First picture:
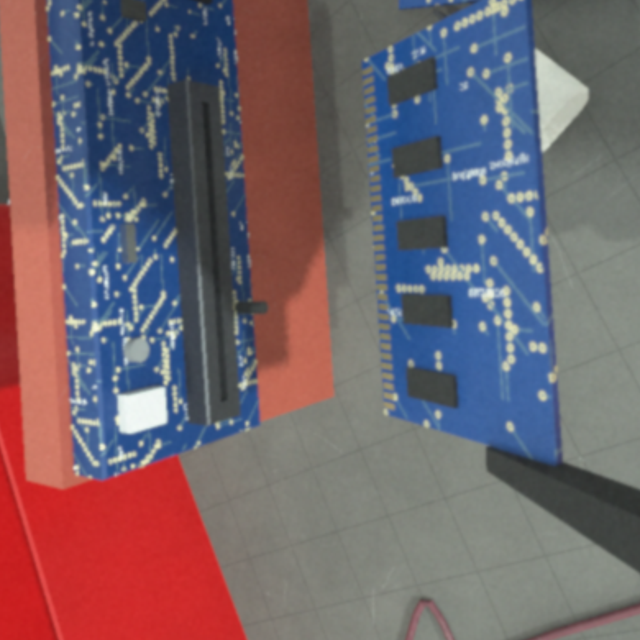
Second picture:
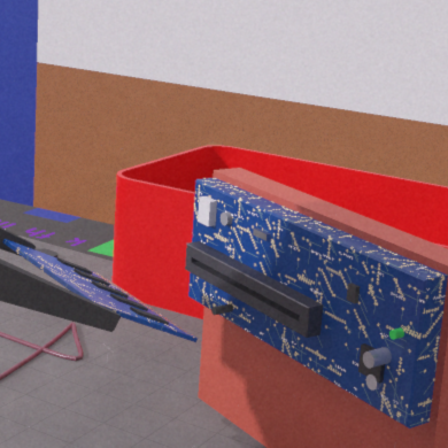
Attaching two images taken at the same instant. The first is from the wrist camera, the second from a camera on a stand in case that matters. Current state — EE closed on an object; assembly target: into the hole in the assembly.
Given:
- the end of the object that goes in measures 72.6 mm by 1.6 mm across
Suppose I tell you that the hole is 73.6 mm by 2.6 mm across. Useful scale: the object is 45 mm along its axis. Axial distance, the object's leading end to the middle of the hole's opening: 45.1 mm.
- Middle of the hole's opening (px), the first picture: [215, 250]
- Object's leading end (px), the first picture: [375, 236]
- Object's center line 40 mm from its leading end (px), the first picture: [520, 223]
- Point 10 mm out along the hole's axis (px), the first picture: [246, 248]
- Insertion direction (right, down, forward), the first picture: [-0.77, 0.06, 0.63]
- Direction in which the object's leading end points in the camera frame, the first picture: [-0.42, 0.04, 0.91]
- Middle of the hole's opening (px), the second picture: [241, 287]
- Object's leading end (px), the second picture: [144, 305]
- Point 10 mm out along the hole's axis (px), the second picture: [221, 290]
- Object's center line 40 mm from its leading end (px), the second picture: [56, 274]
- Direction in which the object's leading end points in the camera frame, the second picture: [0.67, 0.36, 0.65]
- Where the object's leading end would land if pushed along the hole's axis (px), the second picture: [241, 287]
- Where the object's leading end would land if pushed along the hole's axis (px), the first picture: [215, 249]

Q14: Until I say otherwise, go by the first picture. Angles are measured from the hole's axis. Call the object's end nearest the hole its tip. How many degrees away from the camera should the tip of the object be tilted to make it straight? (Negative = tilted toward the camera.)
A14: -26°

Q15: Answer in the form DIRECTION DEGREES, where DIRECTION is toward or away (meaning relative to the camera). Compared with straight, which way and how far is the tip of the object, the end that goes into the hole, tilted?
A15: away 26

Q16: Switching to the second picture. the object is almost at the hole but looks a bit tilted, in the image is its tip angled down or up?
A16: its tip is angled down.

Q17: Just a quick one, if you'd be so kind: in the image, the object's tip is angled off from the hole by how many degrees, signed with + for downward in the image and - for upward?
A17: +24°
